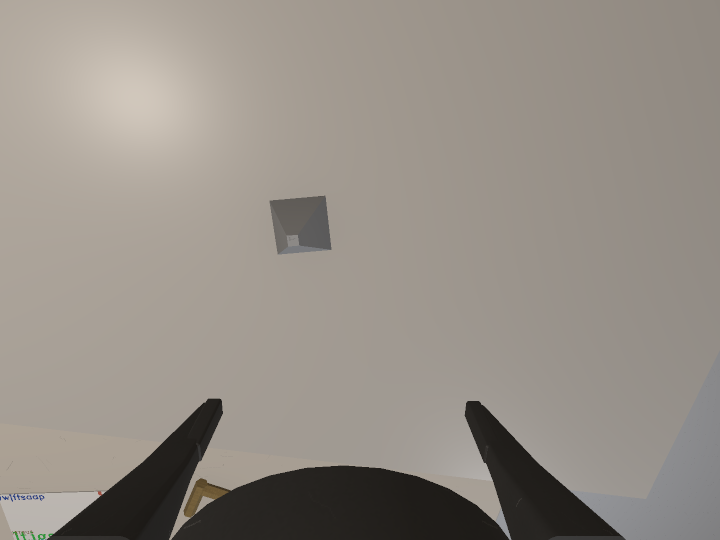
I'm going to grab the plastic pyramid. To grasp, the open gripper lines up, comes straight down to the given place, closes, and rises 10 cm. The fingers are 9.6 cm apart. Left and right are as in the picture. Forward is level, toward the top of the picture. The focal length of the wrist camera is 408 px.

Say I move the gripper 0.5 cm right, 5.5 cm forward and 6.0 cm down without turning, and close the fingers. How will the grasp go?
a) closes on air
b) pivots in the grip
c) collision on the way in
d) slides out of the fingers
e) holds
e

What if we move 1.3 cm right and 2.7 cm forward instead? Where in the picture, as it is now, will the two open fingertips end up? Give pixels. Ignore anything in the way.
(251, 344) and (506, 348)

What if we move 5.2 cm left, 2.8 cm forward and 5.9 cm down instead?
(148, 286) and (337, 290)
